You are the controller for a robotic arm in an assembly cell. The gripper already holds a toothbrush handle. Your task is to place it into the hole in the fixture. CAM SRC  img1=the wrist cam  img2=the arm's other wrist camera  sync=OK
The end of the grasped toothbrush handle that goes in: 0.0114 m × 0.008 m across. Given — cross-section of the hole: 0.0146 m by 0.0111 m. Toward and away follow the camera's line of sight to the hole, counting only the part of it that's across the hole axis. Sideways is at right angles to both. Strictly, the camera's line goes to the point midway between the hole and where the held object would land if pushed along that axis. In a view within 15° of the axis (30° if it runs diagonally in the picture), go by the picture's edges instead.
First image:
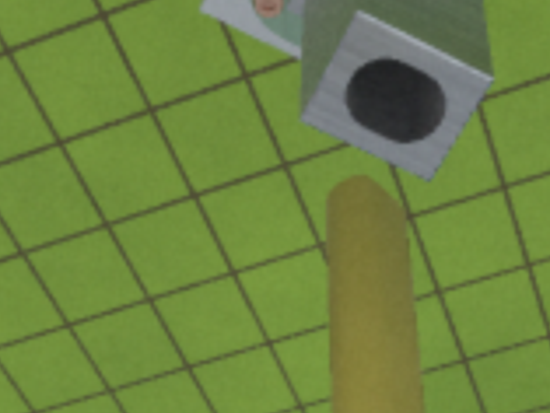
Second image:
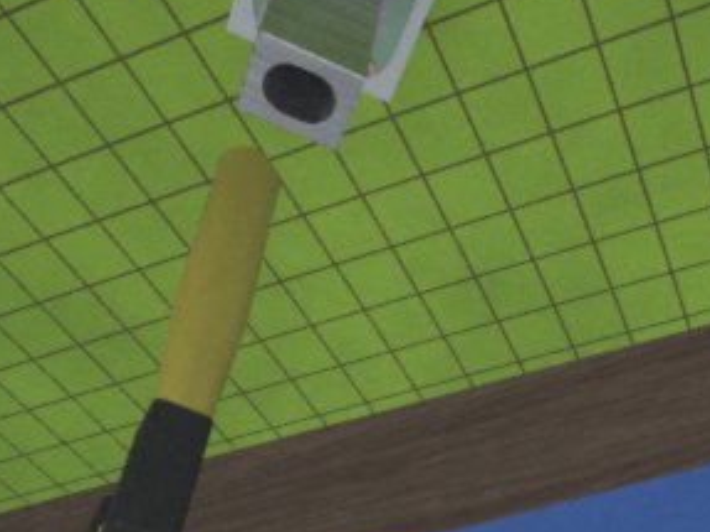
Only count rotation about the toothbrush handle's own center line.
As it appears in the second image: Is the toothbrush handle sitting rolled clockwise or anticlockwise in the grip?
Clockwise
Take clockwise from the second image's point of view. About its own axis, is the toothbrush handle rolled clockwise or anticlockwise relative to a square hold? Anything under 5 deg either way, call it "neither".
Clockwise
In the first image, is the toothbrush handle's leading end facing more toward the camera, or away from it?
Away
